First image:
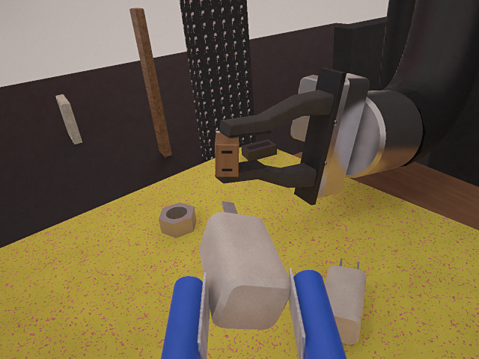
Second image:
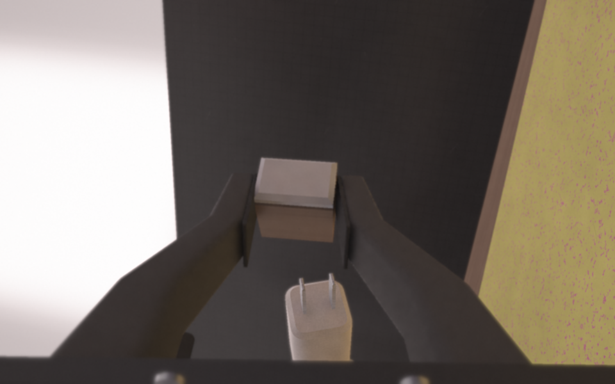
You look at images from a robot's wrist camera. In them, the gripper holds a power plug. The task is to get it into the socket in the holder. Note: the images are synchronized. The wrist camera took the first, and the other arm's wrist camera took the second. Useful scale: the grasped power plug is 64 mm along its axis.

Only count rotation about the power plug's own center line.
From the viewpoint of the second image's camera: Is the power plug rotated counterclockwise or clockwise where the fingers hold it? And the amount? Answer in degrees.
Counterclockwise, 21°
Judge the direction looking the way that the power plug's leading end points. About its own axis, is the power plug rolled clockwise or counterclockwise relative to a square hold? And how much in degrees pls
Clockwise, 21°
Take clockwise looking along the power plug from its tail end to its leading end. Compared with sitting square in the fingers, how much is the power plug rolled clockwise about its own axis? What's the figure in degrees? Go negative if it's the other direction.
21
